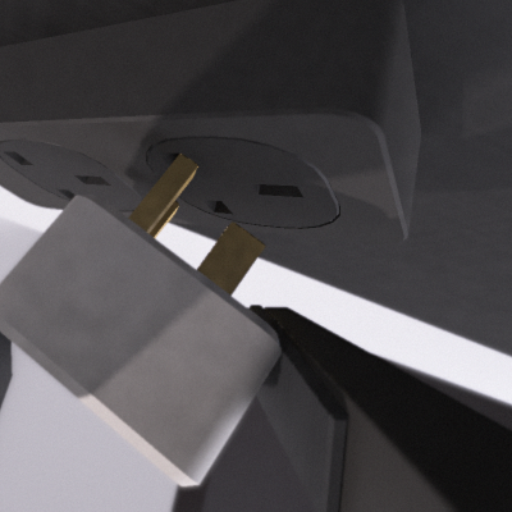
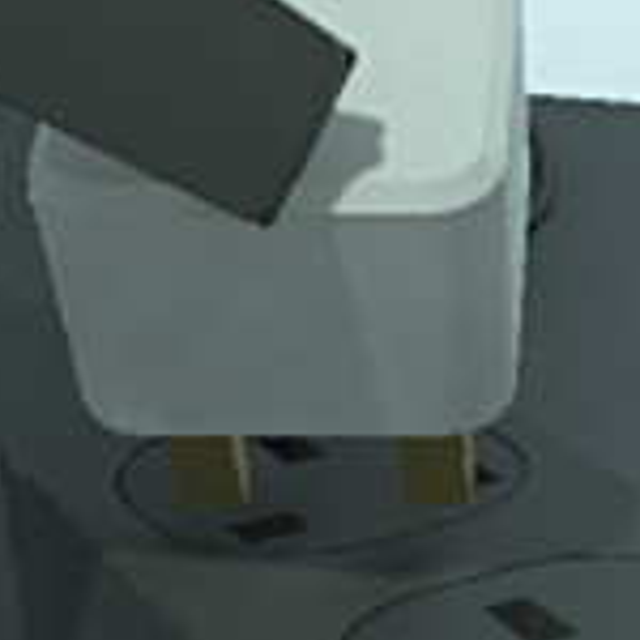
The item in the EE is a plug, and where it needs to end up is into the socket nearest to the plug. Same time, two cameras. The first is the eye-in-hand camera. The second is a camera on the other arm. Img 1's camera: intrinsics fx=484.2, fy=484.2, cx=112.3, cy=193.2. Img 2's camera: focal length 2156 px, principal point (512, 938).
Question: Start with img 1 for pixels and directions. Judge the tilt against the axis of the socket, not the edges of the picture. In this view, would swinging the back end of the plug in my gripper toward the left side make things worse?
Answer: Yes
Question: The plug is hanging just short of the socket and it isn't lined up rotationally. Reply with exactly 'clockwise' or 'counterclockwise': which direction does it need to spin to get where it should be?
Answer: counterclockwise
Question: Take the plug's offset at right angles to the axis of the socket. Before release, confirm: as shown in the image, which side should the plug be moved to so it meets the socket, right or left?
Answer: Right
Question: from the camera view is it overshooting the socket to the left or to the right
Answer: to the left
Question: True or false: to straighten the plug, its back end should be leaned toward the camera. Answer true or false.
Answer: false
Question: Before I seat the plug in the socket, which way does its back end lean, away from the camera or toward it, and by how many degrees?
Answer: Toward the camera, by 5 degrees.
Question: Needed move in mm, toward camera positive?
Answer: 1.5 mm
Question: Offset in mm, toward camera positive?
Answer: -1.5 mm
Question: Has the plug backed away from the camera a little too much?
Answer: Yes
